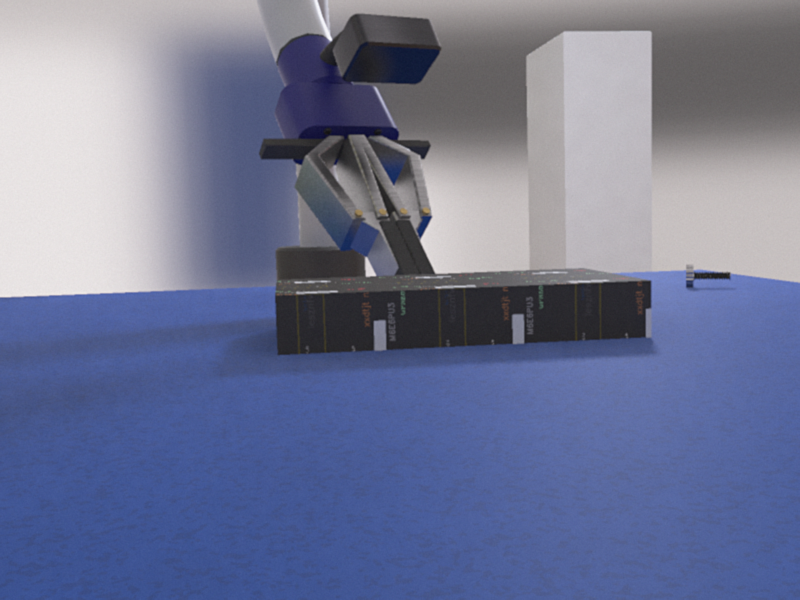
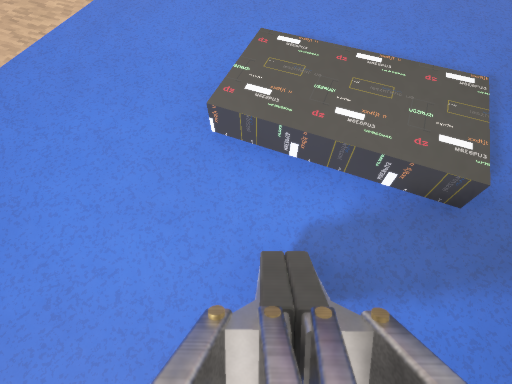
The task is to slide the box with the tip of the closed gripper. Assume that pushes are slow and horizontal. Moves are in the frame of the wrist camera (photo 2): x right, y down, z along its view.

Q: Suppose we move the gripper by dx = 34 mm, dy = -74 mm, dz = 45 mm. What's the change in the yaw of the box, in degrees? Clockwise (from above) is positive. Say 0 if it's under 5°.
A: 0

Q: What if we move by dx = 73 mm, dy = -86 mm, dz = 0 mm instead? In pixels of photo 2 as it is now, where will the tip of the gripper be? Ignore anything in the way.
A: [451, 81]

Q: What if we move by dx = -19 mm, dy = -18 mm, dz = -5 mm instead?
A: [240, 240]
